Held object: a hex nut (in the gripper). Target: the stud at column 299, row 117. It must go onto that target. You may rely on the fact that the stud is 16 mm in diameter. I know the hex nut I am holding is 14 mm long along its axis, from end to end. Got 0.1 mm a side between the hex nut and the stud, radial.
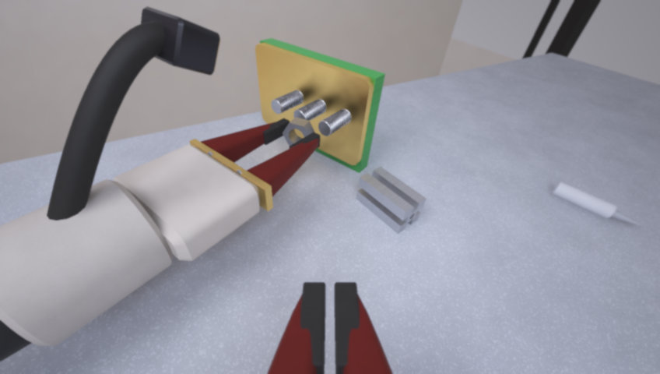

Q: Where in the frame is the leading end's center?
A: (302, 130)
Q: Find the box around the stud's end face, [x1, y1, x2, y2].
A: [293, 110, 304, 124]
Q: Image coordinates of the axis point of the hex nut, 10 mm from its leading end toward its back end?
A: (297, 135)
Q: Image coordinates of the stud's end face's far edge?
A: (294, 119)
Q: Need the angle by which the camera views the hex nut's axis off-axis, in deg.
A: 36°
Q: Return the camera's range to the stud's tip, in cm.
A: 29.1 cm
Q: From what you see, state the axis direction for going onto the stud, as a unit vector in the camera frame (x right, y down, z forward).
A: [0.60, -0.50, 0.62]
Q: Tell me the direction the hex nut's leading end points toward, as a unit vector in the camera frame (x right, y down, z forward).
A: [0.33, -0.58, 0.74]
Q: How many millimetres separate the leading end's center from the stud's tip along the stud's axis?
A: 6.9 mm
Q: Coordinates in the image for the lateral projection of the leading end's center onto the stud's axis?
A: (294, 119)
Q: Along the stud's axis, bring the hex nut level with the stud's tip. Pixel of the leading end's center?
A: (306, 128)
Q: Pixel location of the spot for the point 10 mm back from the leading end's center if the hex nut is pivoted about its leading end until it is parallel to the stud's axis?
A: (295, 134)
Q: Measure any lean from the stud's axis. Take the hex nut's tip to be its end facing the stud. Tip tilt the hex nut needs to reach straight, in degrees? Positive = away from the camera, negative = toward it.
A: -15°
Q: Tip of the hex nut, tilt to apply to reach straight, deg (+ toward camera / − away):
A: 15°
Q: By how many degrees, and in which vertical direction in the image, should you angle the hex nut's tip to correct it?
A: 9° down
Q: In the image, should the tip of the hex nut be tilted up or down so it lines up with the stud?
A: down
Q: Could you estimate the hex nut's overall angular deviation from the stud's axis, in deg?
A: 17°
